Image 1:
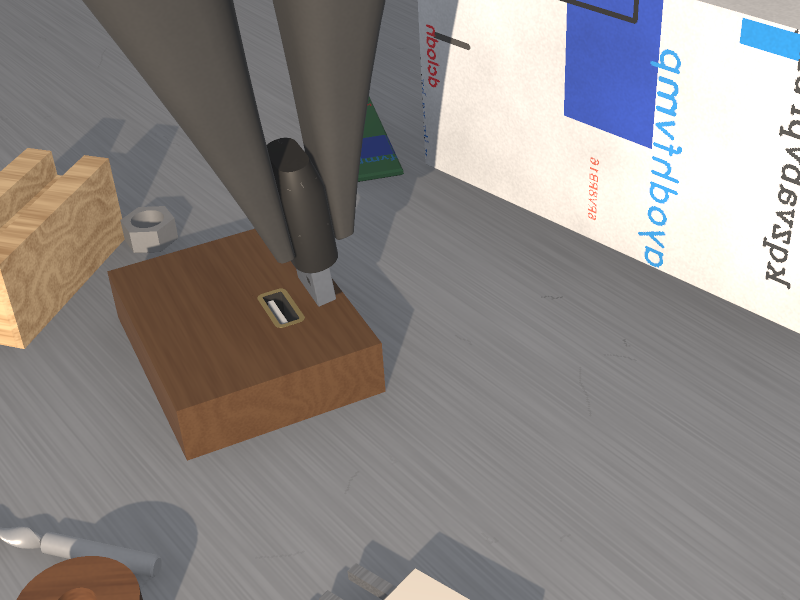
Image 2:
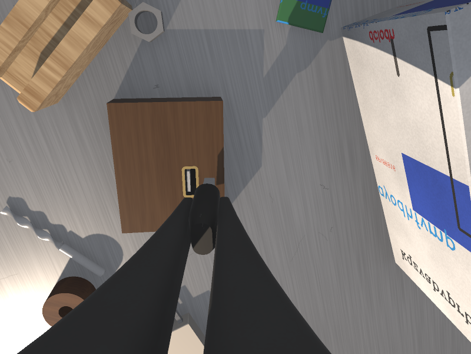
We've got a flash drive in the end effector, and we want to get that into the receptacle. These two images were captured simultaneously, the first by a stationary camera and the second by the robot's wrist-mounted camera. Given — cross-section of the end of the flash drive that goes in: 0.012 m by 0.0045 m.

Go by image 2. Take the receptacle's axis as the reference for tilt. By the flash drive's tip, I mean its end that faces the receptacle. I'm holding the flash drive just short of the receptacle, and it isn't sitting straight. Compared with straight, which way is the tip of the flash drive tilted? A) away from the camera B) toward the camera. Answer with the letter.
B

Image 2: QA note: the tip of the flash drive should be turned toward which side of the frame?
Left

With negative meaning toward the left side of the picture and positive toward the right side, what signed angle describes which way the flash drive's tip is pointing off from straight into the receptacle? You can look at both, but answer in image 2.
+6.5°

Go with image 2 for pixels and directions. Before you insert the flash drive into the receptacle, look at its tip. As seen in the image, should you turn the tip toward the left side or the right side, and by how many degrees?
The left side, 6.5 degrees

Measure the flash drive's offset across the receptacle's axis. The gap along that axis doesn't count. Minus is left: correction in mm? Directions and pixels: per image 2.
-8 mm

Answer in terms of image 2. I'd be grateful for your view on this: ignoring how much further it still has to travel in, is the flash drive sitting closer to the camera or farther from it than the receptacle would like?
farther

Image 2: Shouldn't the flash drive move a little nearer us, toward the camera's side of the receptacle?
Yes

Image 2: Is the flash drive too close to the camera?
No.
